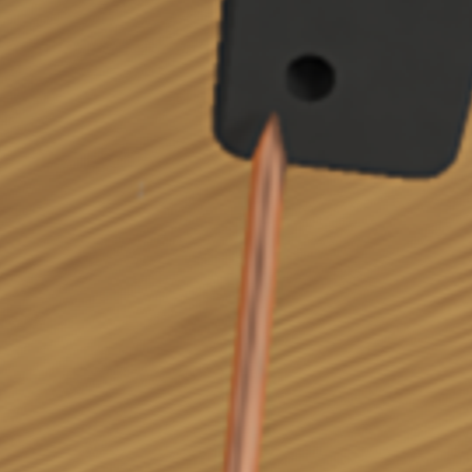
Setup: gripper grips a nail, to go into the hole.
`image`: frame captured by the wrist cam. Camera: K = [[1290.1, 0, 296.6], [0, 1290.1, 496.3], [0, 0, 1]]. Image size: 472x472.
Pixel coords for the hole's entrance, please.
(310,78)
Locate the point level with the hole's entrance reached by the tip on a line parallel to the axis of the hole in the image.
(274,107)
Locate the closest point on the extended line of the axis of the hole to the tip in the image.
(310,85)
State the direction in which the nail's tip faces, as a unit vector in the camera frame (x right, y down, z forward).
[0.08, -0.98, 0.16]
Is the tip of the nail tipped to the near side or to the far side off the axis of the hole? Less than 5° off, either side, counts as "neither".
near side
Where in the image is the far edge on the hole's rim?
(308,102)
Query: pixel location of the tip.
(273,113)
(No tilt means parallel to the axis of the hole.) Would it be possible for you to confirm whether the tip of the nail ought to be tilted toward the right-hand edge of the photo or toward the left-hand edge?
It ought to be tilted toward the left-hand edge.
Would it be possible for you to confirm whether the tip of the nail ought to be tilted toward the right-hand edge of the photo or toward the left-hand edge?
It ought to be tilted toward the left-hand edge.
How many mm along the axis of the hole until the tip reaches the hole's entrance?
1 mm
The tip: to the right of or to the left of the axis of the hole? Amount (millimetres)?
2 mm left
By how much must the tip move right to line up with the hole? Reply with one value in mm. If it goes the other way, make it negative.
+2
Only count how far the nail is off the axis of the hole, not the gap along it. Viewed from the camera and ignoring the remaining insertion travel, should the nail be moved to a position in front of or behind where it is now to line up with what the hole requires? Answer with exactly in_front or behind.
in_front
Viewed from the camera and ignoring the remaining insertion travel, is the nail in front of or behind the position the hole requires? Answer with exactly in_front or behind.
behind
